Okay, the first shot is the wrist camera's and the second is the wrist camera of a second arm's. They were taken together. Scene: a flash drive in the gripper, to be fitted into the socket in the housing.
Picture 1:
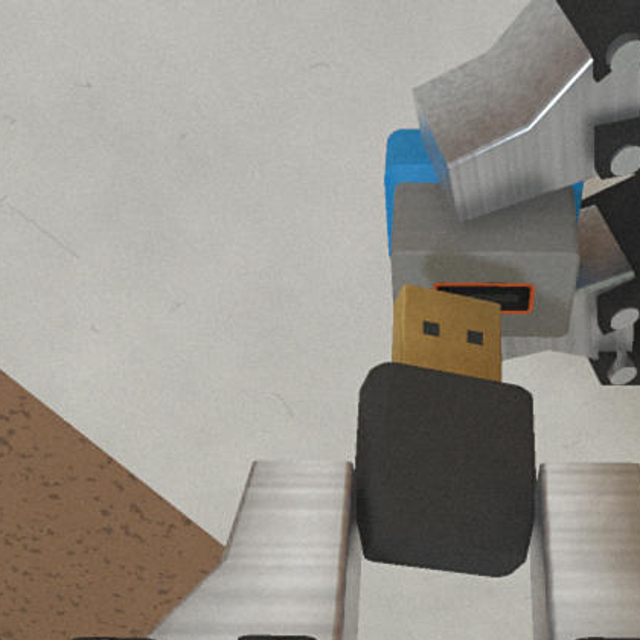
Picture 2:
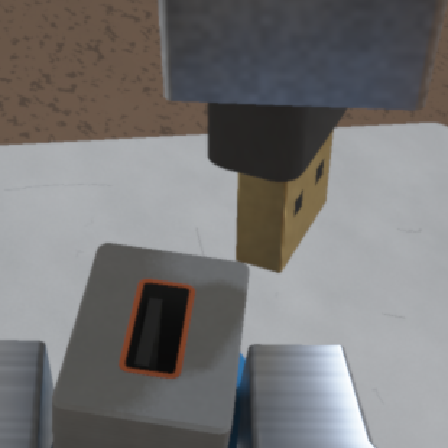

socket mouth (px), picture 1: [483, 298]
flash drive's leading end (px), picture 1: [447, 303]
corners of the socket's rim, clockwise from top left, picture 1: [436, 285], [531, 286], [528, 310], [436, 309]
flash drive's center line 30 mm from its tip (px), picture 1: [445, 540]
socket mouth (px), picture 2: [158, 326]
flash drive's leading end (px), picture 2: [282, 231]
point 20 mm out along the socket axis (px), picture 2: [174, 158]
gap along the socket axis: 10.2 mm
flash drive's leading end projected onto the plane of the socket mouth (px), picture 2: [266, 309]
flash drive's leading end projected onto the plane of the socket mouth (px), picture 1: [448, 241]
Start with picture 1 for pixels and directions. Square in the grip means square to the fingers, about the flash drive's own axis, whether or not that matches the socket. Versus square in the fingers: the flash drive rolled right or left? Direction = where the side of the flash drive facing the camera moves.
right
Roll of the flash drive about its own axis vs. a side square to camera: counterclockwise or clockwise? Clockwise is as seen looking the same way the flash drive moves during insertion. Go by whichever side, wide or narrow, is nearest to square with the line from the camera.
clockwise
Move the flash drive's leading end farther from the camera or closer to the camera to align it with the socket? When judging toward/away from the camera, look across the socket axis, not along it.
farther
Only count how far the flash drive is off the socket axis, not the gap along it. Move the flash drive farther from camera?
Yes
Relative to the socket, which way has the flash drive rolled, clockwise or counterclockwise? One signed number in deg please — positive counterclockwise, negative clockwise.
-19
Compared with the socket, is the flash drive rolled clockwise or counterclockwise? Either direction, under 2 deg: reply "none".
clockwise
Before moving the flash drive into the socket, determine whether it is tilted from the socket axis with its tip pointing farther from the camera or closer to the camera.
closer
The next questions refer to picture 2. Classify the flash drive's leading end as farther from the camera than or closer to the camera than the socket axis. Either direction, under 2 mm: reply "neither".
farther
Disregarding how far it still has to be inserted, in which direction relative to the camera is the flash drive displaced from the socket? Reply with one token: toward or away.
away
